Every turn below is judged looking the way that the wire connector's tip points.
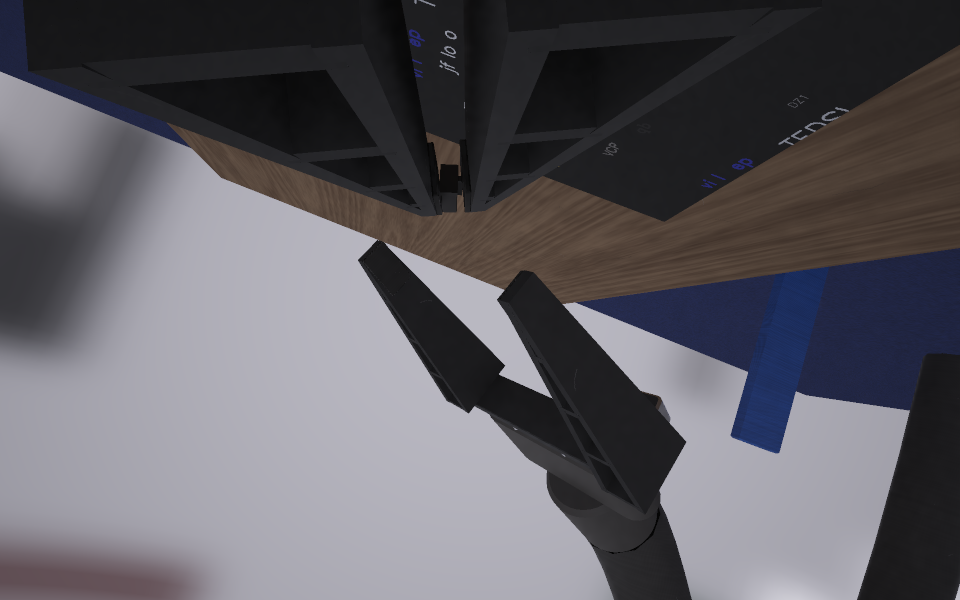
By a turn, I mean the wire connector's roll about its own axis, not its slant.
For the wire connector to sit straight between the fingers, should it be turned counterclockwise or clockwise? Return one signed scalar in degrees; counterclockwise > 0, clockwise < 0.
7
